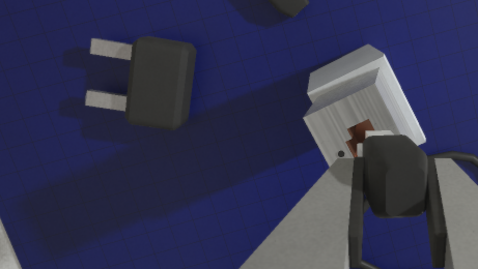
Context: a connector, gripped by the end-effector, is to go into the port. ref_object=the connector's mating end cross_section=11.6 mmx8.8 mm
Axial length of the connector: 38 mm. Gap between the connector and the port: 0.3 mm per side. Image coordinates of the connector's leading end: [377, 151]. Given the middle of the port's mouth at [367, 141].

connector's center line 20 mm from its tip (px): [390, 170]
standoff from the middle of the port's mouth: 14.7 mm
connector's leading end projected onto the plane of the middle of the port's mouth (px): [380, 136]
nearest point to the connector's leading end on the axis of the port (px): [363, 158]

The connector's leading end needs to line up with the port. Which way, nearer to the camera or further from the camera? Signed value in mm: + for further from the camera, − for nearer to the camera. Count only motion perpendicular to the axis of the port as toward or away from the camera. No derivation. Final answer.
2.6

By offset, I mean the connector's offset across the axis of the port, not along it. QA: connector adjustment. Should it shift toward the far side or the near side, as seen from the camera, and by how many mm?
Far side, 2.6 mm

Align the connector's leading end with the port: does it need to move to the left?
yes

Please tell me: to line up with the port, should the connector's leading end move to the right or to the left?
left

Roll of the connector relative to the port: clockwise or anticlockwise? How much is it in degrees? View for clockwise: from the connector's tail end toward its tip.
clockwise, 26°

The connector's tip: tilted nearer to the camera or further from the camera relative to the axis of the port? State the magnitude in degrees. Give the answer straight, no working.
further, 8°

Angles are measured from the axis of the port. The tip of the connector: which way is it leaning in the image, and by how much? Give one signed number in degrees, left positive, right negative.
10°

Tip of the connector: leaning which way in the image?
Left
